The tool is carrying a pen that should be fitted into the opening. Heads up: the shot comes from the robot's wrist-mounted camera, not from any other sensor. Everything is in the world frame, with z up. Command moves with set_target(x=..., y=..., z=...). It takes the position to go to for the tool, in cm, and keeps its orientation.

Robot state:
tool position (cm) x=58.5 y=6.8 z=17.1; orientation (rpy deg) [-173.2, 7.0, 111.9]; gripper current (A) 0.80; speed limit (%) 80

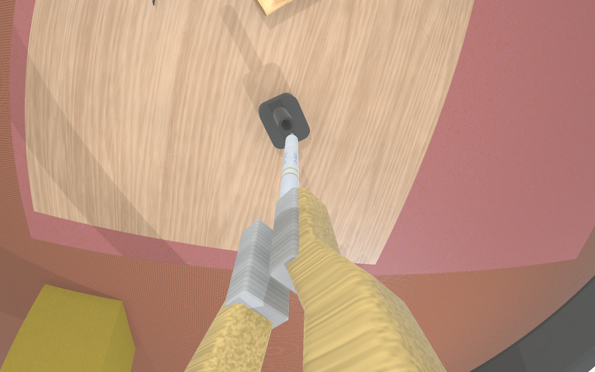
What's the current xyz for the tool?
x=58.5 y=6.8 z=17.1

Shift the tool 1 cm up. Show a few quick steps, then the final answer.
Now at x=58.5 y=6.8 z=17.1
Move by x=0.0 y=0.0 z=1.0
x: 58.5 + 0.0 = 58.5
y: 6.8 + 0.0 = 6.8
z: 17.1 + 1.0 = 18.1
So: set_target(x=58.5, y=6.8, z=18.1)
